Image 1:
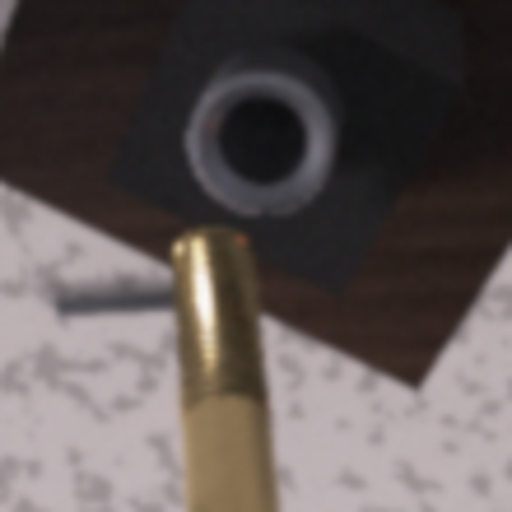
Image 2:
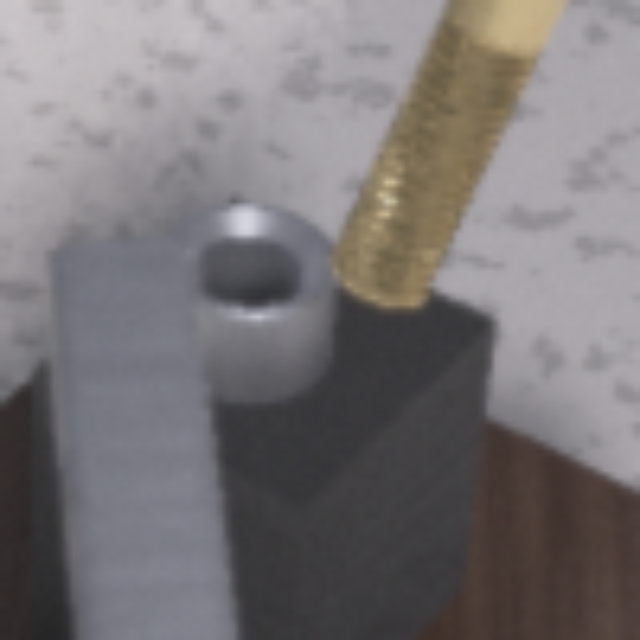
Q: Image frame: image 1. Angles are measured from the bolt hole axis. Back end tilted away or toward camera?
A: away
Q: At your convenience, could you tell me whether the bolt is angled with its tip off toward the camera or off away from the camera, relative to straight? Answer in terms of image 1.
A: Toward
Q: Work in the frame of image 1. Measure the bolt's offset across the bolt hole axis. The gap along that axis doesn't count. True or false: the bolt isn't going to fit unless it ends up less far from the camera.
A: True
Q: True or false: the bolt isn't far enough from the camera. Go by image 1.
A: False
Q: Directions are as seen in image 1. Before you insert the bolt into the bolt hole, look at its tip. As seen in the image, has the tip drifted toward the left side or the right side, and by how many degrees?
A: The left side, 16 degrees
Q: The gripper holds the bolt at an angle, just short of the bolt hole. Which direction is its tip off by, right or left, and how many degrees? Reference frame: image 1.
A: Left, 16 degrees
